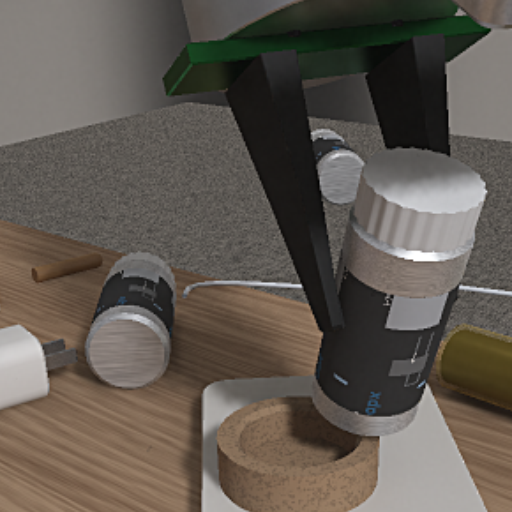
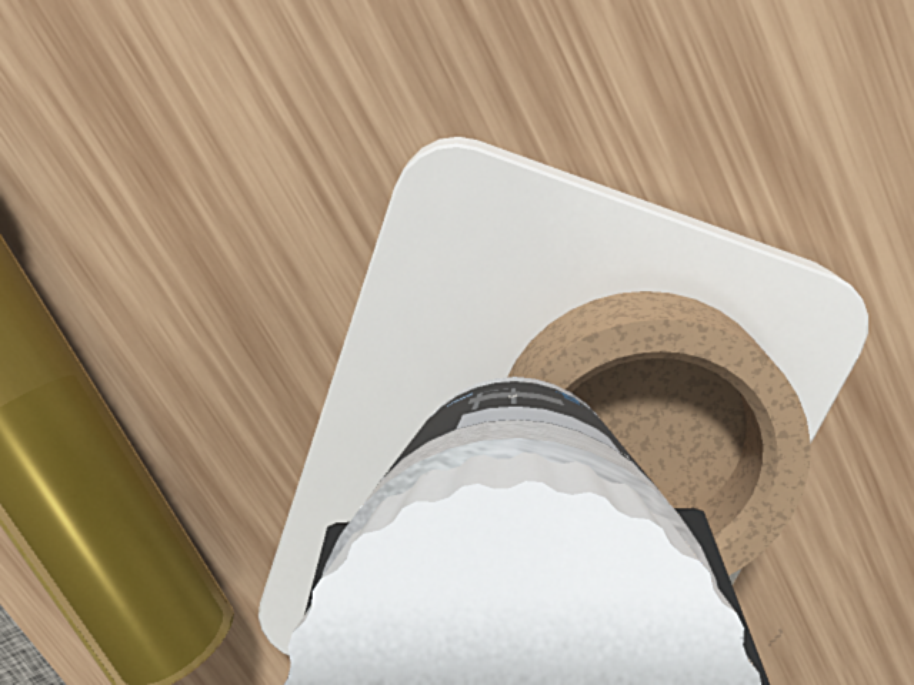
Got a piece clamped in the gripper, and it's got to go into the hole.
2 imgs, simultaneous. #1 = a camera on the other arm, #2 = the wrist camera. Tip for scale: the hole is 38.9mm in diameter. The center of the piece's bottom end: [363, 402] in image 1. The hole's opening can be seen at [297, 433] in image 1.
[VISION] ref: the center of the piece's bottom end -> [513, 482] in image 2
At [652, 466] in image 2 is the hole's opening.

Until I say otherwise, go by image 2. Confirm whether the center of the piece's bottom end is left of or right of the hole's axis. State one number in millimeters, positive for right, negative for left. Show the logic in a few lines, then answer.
Leading end at [513, 482], hole at [652, 466]
Gap along the axis ≈ 6.2 mm
Pushed straight in, it lands at [512, 465]
Its miss has a component of 136.0 px left
Scale that way ≈ 5.8 px/mm
Offset = 136.0 / 5.8 = 23.4 mm
=> -23.4
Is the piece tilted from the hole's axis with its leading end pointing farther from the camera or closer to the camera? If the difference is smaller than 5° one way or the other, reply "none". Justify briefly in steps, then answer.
If it were straight, the piece would be seen about 29° from end-on
It's seen about 11° from end-on
Its tail end leans 29 - 11 = 18° closer to the camera, so its leading end points farther from the camera
=> Farther
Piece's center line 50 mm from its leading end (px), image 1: [396, 280]
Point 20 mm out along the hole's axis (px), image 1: [297, 379]
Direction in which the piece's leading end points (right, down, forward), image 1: [-0.10, 0.69, 0.72]
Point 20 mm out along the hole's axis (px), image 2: [676, 529]
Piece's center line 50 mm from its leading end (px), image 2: [515, 574]
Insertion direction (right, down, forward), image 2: [0.03, -0.34, 0.94]
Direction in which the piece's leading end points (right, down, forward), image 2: [0.06, -0.04, 1.00]
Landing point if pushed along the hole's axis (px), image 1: [362, 418]
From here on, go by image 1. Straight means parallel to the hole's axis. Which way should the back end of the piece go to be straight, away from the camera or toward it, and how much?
Away from the camera, 15 degrees.
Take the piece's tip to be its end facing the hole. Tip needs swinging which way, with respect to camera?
Toward the camera.
